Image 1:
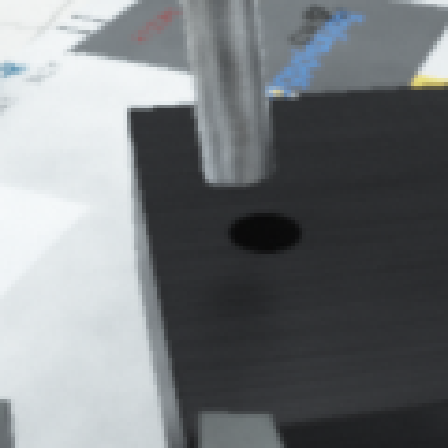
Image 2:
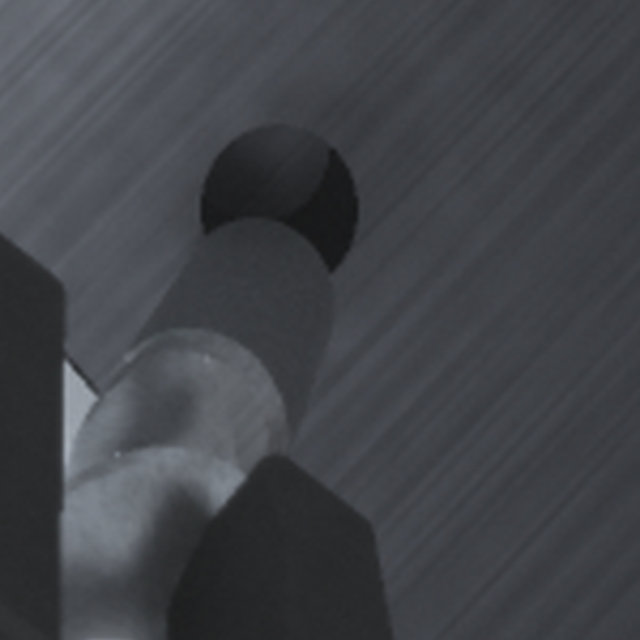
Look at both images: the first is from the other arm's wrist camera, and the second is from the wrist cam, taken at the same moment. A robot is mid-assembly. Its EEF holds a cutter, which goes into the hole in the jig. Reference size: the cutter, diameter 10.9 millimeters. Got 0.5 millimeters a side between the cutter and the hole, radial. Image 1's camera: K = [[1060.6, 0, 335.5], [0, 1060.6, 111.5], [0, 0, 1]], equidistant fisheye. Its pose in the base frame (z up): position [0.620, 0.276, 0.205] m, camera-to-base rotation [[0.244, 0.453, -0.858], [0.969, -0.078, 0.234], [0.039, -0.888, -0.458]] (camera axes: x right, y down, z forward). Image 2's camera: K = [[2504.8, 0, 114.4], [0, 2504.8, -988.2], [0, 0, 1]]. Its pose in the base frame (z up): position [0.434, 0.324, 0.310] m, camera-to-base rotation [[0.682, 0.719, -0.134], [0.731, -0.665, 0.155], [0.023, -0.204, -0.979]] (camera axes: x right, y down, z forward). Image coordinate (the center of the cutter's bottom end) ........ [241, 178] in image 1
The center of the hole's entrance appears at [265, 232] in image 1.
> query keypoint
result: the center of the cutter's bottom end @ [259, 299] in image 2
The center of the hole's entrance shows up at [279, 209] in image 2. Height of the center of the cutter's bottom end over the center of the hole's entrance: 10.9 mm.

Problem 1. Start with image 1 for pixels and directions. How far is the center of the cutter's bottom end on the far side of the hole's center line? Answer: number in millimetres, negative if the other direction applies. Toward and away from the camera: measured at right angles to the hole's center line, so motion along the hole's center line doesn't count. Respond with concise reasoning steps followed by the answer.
Image 1: leading end at [241, 178], hole at [265, 232]
Image 2: leading end at [259, 299], hole at [279, 209]
Let g be the gap along the axis, d the offset away from image 1's camera, and s the offset to the right in image 1
s ≈ -3.8 mm
In image 1 it looks 8.2 mm out along the axis: 0.83 g + 0.56 d + 0.01 s = 8.2
In image 2 it looks 4.9 mm out along the axis: 0.25 g - 0.94 d - 0.23 s = 4.9
Solving: g = 10.9 mm, d = -1.4 mm
So: -1.4
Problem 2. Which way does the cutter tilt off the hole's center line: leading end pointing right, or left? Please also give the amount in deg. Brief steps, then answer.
Leading end at [241, 178]
20 mm back along its center line: [225, 52]
If it were straight, that would be at [240, 59]
The difference has a component of 15.9 px left
At about 6.86 px/mm, that's 15.9 / 6.86 = 2.3 mm
Its tail end leans asin(2.3 / 20) = 7° that way, so its leading end points right
So: Right, 7°
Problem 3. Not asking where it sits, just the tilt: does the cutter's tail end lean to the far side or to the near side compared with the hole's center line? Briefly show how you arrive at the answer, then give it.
If it were straight, the cutter would be seen about 59° from end-on
It's seen about 69° from end-on
Its tail end leans 69 - 59 = 10° to the far side, so its leading end points to the near side
So: Far side
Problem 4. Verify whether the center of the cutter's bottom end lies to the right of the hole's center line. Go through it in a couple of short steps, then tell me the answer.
Leading end at [241, 178], hole at [265, 232]
Gap along the axis ≈ 10.9 mm
Pushed straight in, it lands at [241, 237]
Its miss has a component of 23.7 px left
Scale that way ≈ 6.3 px/mm
Offset = 23.7 / 6.3 = 3.8 mm
So: No
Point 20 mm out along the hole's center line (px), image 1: [266, 121]
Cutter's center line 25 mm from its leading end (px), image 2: [214, 389]
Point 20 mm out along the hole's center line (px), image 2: [305, 288]
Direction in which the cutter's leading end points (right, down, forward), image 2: [0.16, 0.27, 0.95]
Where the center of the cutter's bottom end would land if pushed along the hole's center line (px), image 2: [247, 255]
